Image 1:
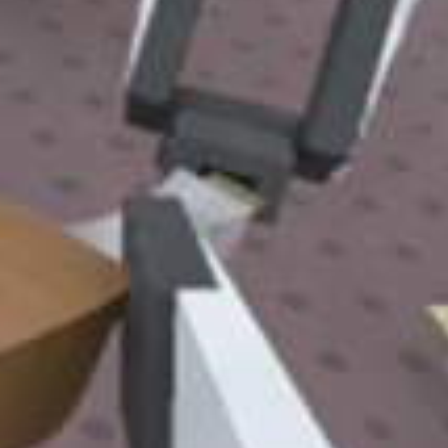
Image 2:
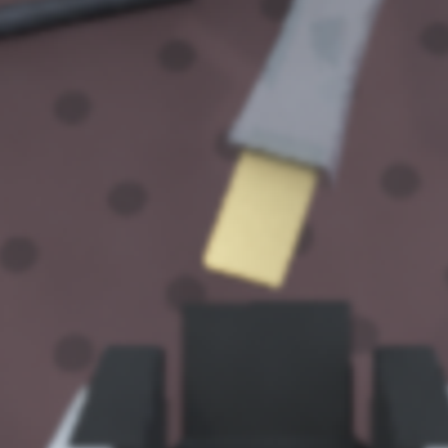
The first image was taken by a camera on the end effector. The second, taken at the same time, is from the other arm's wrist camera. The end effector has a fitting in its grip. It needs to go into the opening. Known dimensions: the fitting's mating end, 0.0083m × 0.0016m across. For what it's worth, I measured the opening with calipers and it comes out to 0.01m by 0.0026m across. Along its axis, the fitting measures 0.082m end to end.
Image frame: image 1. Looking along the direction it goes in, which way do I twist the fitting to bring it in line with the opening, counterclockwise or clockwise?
Twist it 9° counterclockwise.
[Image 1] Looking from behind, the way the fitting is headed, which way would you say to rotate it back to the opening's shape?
Counterclockwise.
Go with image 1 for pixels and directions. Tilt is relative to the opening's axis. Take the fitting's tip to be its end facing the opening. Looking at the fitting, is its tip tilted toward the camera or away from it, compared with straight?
away
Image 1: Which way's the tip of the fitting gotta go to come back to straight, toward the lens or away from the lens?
Toward
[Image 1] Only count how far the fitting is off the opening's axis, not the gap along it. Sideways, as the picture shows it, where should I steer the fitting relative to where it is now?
Further left
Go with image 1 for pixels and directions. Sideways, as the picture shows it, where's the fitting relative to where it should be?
Too far right
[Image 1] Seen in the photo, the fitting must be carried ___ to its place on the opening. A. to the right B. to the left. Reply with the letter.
B
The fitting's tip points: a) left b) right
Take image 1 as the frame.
b
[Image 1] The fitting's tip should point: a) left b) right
a
